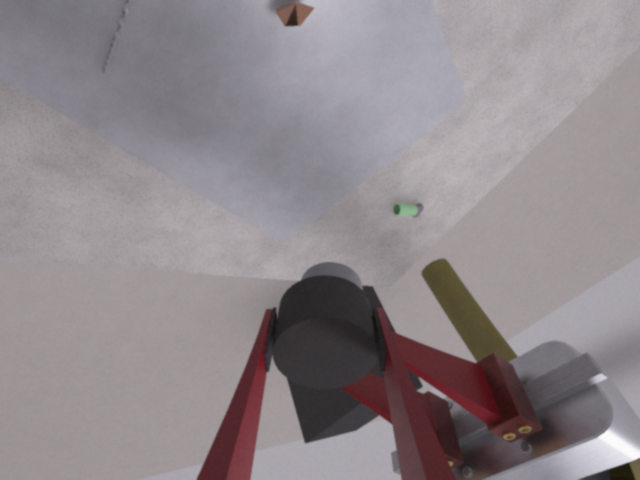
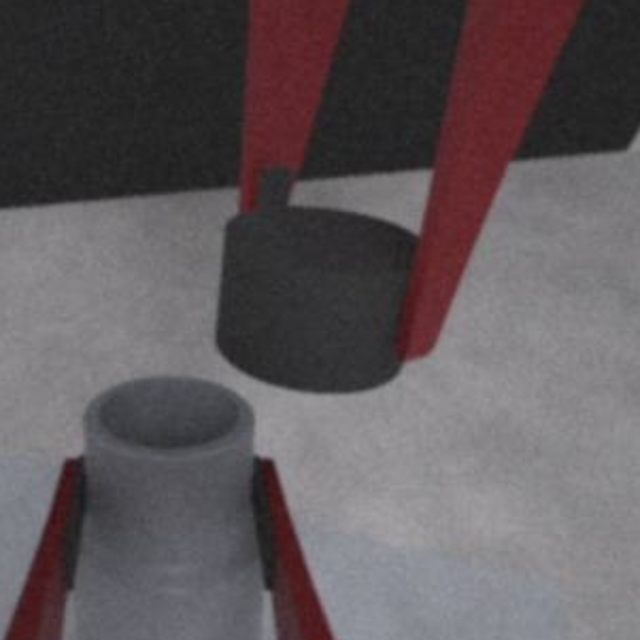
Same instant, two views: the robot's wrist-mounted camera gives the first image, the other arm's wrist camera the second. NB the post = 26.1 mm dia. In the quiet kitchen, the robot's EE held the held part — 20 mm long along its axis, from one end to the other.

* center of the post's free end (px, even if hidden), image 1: (324, 360)
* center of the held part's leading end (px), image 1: (324, 310)
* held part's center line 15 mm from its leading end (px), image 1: (324, 343)
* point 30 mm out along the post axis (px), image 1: (317, 432)
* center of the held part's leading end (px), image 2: (307, 347)
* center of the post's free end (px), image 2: (169, 412)
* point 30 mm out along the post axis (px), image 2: (169, 218)
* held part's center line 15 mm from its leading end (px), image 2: (320, 266)
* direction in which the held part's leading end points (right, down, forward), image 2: [-0.05, 0.89, 0.46]
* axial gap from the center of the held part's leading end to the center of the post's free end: 3 mm
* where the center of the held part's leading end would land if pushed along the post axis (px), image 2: (306, 361)
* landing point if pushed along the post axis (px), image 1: (324, 305)

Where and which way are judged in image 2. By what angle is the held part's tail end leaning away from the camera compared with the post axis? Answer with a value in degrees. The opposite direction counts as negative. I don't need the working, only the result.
-3

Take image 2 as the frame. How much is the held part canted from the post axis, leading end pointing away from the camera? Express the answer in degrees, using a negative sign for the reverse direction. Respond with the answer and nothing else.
3

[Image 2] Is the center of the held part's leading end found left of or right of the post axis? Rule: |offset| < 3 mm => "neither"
right

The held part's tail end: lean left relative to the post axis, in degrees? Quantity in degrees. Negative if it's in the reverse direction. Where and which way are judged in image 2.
-3

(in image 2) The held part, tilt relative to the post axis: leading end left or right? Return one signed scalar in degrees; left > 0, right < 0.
3

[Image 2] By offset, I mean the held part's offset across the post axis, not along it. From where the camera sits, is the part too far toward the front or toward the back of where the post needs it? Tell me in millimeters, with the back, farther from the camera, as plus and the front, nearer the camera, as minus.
+21 mm

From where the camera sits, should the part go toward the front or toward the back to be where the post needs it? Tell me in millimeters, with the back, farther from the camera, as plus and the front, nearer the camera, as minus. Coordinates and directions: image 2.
-21 mm

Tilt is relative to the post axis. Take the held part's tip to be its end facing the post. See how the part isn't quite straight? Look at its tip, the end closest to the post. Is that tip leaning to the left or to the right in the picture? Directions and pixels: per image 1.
Left

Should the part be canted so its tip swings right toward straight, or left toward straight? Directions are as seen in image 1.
Right
